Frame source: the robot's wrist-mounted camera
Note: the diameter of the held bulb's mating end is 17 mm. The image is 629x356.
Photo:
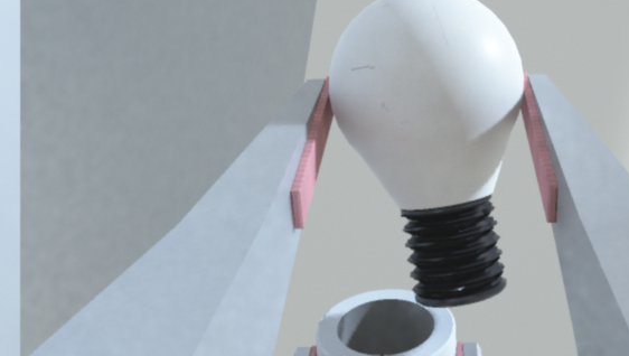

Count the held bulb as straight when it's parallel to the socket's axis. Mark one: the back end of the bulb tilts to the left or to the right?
left

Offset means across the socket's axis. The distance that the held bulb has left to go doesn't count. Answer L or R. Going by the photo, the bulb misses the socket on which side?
R

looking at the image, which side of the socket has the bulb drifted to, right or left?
right

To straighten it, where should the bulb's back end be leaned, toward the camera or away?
It should be leaned toward the camera.
